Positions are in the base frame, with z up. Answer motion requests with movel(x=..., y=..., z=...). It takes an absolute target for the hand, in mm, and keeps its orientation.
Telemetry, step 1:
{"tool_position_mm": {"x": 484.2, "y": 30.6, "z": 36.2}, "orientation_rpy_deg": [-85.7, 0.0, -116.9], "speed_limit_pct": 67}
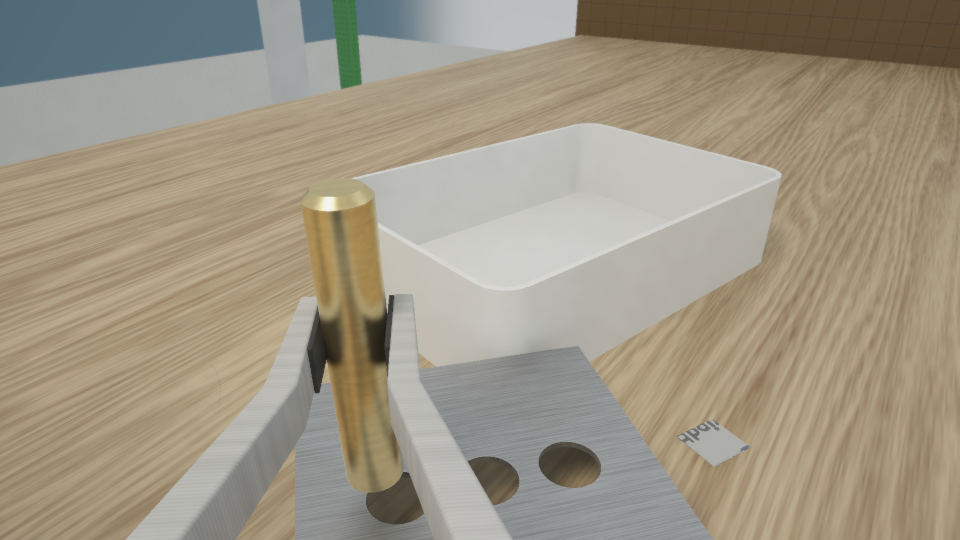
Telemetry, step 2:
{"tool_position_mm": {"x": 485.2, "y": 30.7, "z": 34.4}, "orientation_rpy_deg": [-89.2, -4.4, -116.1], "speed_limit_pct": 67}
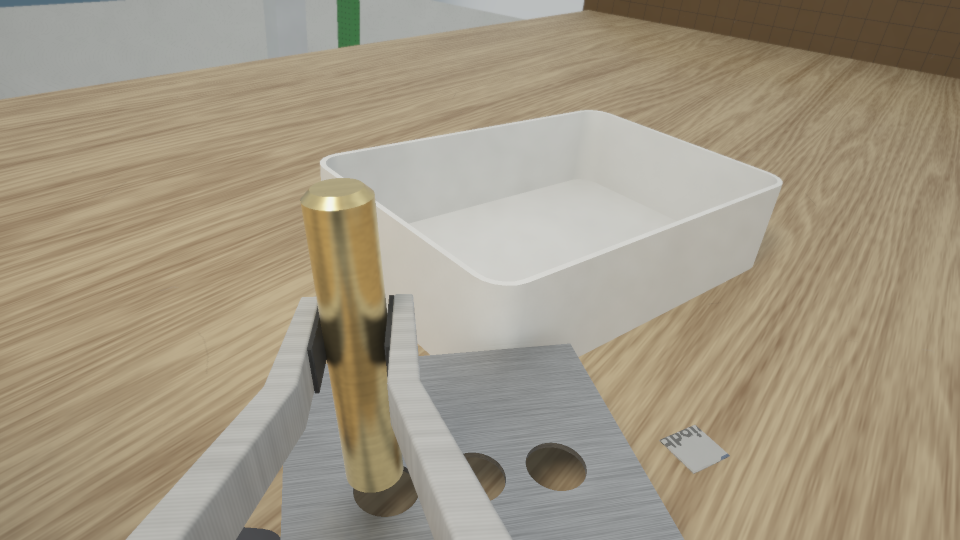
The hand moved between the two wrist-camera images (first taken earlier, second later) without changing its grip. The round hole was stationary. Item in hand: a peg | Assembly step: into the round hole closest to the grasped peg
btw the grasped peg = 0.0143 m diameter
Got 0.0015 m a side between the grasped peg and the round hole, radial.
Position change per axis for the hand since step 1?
{"x": 1.0, "y": 0.1, "z": -1.8}
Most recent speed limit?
67%
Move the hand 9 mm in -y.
movel(x=485.2, y=21.7, z=34.4)
